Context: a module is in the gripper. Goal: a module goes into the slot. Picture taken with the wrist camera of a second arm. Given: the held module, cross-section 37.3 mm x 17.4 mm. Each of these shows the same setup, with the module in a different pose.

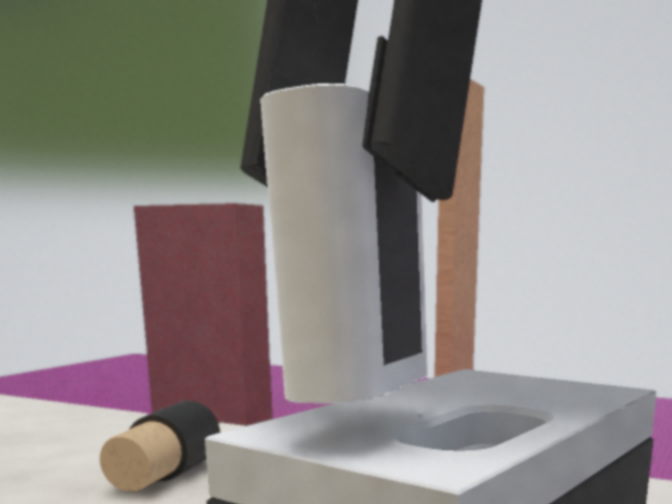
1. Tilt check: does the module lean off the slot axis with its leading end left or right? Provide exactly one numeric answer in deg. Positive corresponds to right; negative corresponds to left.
+3.0
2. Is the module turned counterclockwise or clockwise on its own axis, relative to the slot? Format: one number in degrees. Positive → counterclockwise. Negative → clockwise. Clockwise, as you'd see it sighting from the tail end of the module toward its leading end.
+13.5
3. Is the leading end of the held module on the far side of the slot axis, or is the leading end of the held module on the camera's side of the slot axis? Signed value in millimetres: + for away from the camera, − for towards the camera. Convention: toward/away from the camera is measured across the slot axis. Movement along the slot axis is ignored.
-6.8
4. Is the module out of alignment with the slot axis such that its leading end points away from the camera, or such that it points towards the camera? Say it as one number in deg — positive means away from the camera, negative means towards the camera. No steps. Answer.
-2.1
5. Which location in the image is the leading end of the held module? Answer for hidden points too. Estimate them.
(361, 385)
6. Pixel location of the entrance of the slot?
(476, 425)

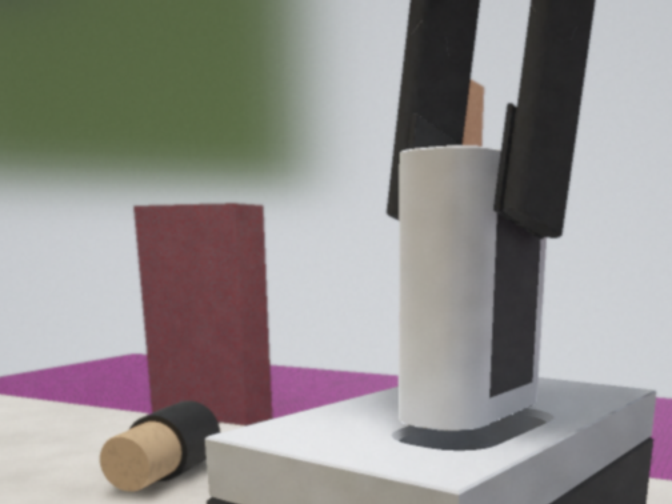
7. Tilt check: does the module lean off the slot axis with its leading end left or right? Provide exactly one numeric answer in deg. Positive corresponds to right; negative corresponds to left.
+0.3
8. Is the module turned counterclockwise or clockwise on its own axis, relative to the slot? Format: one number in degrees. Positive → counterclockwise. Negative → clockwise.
+1.6
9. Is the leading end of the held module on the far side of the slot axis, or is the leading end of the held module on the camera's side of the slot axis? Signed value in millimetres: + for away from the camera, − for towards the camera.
+4.5
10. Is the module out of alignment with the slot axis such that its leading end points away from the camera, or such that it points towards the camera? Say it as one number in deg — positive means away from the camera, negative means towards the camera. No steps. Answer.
-0.1
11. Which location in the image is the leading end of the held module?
(471, 410)
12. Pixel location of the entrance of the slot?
(476, 425)

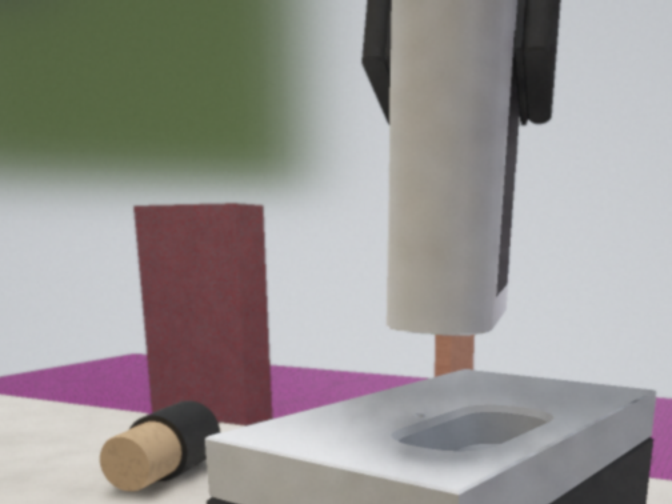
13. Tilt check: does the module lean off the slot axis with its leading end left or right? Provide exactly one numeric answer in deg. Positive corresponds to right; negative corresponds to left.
-1.1
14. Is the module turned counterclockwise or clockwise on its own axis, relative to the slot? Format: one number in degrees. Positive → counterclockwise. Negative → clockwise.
+21.5
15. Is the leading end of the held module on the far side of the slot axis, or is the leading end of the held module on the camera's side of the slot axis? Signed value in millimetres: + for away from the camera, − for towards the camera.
-9.8
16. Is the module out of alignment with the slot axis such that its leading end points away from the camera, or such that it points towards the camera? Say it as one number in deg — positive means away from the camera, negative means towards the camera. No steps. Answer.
+3.1
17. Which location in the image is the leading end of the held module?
(450, 317)
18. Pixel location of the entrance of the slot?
(476, 425)

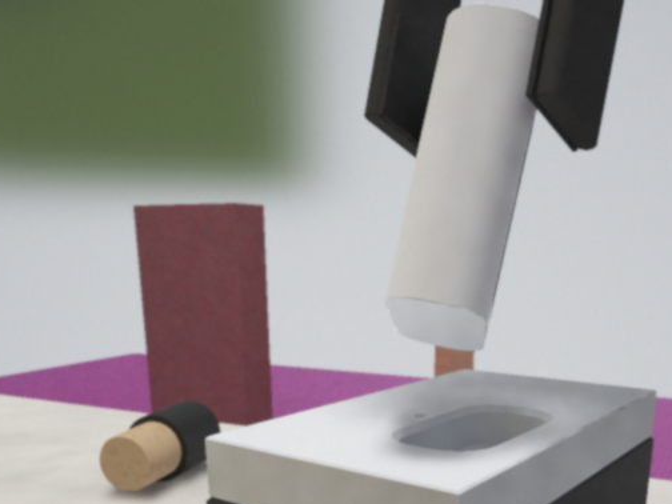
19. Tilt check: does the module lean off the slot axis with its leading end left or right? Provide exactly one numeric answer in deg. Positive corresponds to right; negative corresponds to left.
-10.7
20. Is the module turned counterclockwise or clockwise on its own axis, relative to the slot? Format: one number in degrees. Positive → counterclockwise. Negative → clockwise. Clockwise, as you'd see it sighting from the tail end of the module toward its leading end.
+27.3
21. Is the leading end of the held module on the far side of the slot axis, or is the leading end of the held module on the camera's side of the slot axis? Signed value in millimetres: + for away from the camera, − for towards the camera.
-7.8
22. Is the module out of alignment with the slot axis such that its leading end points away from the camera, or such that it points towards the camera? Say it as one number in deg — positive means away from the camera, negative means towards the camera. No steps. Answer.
-17.8
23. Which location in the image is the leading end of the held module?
(437, 327)
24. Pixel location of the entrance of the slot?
(476, 425)

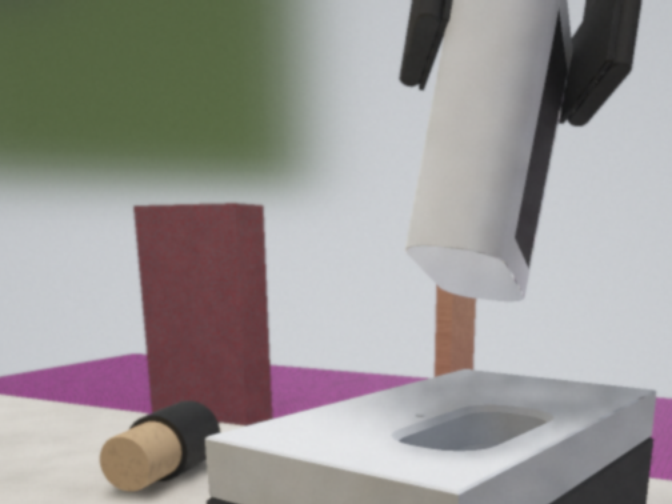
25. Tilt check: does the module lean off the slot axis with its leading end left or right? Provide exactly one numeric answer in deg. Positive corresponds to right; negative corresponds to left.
-8.7
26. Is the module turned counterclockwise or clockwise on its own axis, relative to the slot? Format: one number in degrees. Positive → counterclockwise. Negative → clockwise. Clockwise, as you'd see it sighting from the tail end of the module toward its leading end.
+16.3
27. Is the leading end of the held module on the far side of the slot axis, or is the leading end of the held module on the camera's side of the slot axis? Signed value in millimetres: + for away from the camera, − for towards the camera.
-4.2
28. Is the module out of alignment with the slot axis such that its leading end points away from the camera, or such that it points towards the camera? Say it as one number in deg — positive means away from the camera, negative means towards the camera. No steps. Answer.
-14.8
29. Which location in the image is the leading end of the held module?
(469, 277)
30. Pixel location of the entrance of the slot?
(476, 425)

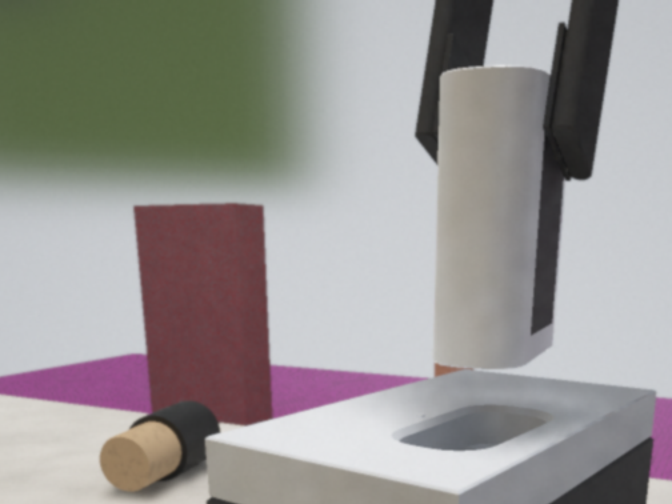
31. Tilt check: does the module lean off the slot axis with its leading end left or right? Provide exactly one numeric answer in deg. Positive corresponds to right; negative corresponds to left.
-0.4
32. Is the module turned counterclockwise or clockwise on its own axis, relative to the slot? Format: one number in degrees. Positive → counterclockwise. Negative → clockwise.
+12.1
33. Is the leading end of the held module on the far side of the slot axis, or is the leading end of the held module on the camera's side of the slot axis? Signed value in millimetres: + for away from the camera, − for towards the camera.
+4.9
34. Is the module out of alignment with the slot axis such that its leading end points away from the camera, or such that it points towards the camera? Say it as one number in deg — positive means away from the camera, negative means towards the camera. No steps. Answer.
+1.5
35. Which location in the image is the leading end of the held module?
(496, 352)
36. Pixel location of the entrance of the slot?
(476, 425)

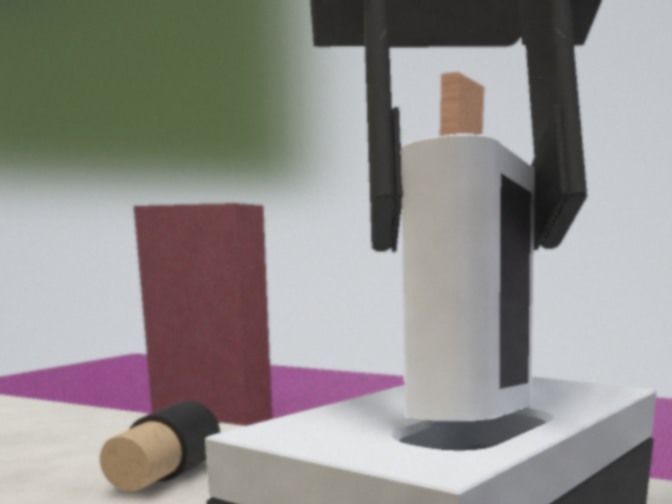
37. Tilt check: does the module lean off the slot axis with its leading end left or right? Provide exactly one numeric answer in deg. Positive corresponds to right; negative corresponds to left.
+2.2
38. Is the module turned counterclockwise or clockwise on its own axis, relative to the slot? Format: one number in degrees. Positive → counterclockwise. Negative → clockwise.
+9.5
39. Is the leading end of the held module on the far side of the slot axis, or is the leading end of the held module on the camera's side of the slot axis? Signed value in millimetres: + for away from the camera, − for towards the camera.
+2.0
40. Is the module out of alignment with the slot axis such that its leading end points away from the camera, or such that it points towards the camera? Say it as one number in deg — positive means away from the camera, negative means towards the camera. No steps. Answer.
-7.0
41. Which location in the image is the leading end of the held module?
(471, 411)
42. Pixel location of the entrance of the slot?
(476, 425)

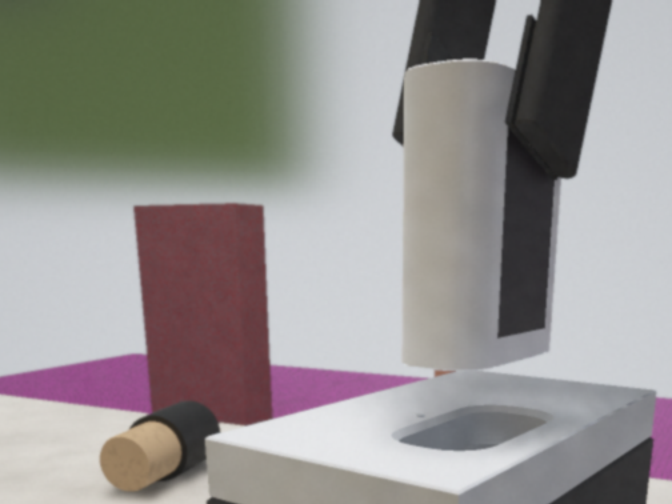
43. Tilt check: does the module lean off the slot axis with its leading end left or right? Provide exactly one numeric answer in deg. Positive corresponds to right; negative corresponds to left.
0.0
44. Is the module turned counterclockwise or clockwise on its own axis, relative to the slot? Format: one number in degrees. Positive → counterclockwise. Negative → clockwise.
0.0
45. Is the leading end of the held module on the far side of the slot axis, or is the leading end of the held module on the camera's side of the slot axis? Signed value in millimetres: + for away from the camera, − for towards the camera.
0.0
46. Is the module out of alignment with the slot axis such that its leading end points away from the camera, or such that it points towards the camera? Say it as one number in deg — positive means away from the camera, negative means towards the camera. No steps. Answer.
0.0
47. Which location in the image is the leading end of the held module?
(479, 356)
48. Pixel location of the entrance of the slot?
(476, 425)
